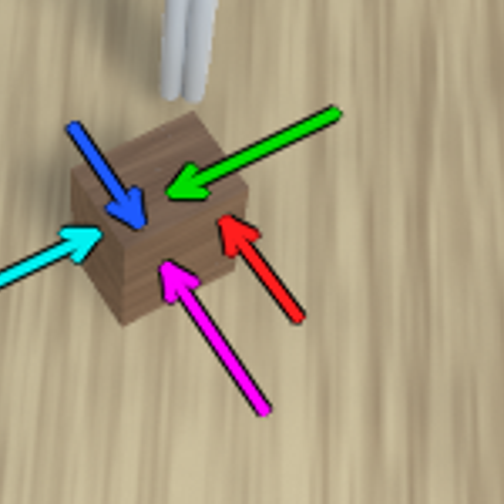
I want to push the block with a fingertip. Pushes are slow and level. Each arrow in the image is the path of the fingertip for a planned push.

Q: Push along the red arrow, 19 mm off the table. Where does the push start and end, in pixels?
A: From (298, 317) to (226, 222)

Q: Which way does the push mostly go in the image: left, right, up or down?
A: up

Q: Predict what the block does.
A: It slides, and turns counterclockwise by about 30° (seen from above).
